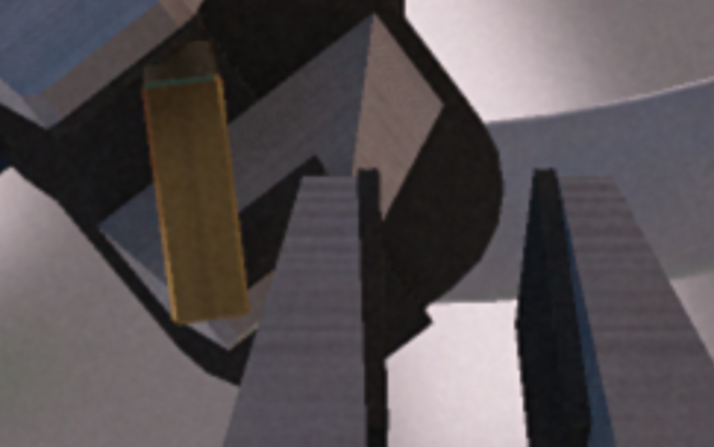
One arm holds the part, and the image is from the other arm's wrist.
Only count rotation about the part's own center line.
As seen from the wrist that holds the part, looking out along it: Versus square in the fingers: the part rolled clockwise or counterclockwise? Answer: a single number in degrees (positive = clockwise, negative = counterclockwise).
-31.0
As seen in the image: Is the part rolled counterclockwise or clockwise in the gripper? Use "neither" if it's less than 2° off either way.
Clockwise
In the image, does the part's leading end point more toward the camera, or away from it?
Toward
